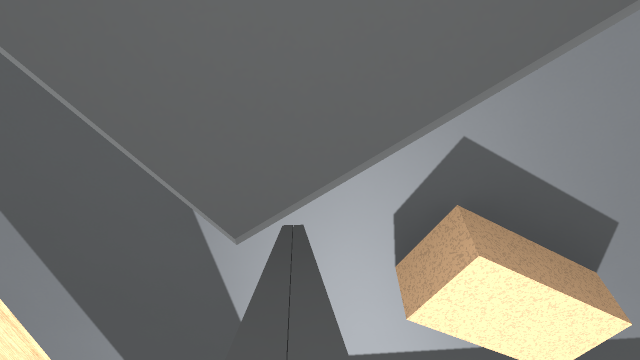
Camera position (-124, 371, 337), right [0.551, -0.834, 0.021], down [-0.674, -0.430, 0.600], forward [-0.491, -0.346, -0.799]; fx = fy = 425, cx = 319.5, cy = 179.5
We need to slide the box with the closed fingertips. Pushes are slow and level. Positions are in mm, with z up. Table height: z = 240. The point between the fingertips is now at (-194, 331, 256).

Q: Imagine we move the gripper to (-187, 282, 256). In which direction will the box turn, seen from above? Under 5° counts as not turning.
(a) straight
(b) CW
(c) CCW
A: a

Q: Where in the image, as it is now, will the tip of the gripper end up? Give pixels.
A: (448, 287)

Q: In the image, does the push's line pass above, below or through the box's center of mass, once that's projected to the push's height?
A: Through it

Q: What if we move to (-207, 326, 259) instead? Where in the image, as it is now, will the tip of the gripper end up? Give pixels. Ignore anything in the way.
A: (285, 283)

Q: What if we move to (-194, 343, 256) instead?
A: (255, 222)
